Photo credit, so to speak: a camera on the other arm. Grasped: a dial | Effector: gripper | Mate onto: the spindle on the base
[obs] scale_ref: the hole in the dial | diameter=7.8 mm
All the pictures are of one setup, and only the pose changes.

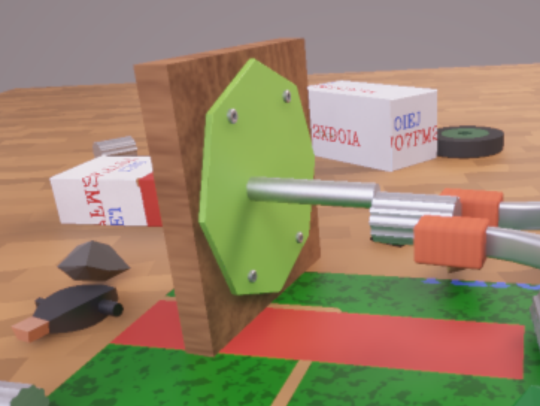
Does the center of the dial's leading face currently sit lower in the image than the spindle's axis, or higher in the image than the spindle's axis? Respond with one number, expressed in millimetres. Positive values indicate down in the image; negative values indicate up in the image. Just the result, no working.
6.0

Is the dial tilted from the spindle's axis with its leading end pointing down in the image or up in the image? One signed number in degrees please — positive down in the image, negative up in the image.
0
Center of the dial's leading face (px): (377, 217)
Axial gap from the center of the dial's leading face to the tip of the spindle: 0.1 mm

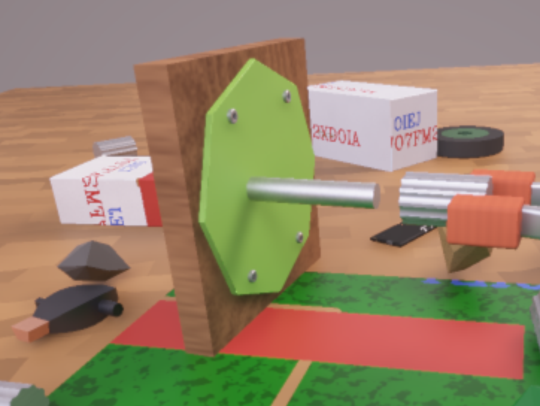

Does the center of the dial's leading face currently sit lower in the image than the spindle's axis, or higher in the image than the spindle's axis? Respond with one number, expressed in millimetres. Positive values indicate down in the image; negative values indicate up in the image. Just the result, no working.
0.0

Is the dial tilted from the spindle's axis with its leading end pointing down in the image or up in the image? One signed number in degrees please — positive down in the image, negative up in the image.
0
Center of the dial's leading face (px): (406, 198)
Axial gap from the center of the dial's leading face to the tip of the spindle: 8.9 mm

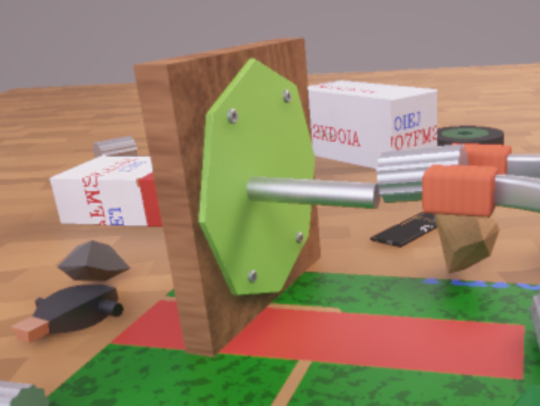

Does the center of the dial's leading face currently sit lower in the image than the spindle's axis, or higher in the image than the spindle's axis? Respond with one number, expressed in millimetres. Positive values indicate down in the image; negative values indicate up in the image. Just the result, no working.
-5.5

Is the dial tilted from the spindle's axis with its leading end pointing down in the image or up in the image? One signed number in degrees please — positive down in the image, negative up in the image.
7
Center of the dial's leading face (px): (385, 177)
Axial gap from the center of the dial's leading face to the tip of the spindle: 1.1 mm

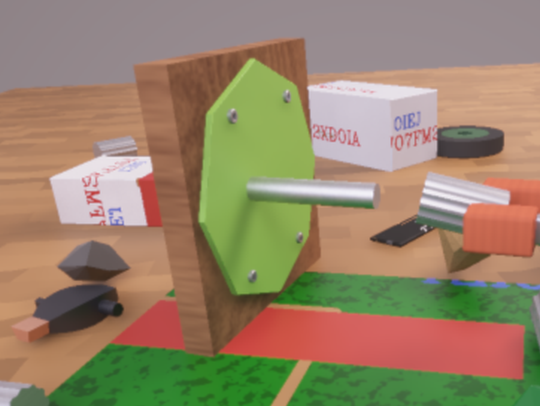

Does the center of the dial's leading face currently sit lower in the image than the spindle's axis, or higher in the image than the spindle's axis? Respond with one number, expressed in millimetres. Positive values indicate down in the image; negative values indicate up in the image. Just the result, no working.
-0.5

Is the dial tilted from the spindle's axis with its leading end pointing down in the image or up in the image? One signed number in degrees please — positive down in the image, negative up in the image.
-10
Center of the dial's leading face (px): (421, 197)
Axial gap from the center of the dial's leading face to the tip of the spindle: 13.1 mm

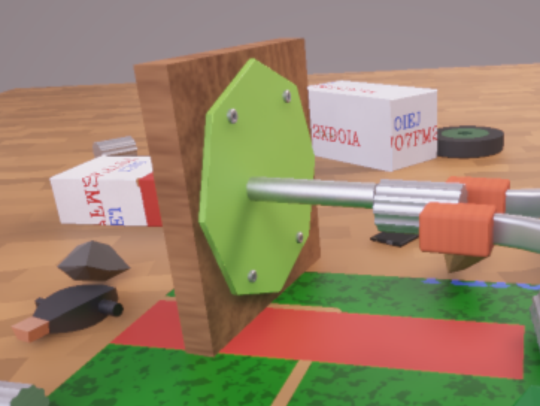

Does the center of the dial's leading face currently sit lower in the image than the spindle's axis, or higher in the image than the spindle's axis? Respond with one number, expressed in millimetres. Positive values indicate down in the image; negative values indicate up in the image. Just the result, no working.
2.5

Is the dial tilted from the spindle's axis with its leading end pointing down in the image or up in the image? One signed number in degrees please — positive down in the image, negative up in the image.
0
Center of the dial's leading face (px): (381, 205)
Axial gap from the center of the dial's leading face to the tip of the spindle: 2.2 mm

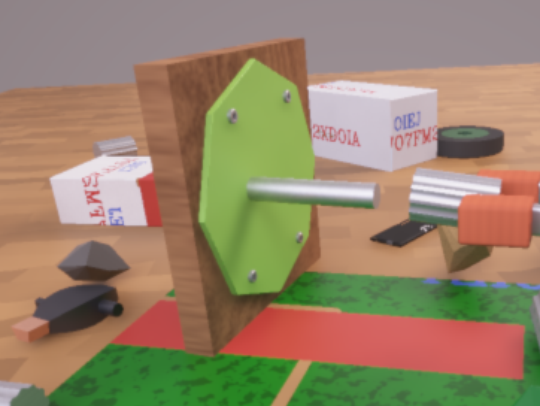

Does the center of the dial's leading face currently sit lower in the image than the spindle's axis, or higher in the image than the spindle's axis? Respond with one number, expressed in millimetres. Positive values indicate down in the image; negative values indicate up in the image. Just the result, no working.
-1.2

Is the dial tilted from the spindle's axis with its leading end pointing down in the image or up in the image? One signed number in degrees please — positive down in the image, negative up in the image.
-5
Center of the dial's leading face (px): (413, 194)
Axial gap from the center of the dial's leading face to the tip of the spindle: 11.3 mm

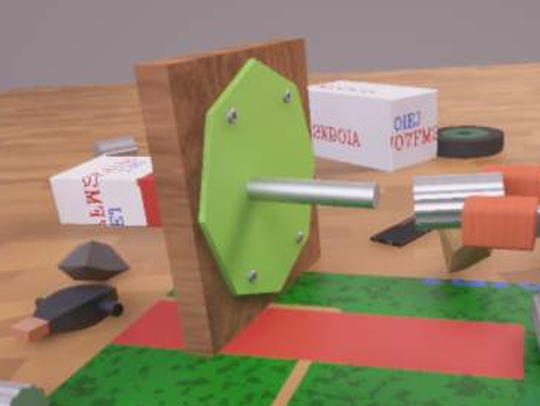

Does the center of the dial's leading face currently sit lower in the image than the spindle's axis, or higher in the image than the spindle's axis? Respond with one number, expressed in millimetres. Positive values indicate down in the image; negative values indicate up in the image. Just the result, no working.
1.4

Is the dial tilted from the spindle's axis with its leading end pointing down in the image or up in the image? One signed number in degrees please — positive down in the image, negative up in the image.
6
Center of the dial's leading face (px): (415, 203)
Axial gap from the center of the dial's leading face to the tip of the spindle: 12.9 mm

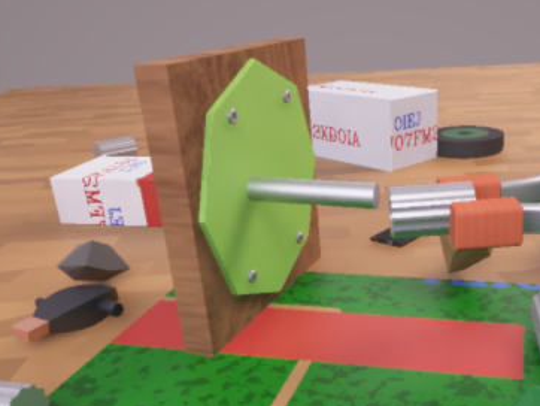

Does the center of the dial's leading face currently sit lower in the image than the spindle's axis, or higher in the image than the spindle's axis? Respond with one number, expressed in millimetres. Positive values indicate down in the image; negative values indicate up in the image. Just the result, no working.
4.6

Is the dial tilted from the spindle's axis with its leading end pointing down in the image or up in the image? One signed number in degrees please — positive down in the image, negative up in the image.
8
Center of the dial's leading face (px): (390, 213)
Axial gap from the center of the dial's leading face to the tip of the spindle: 4.6 mm
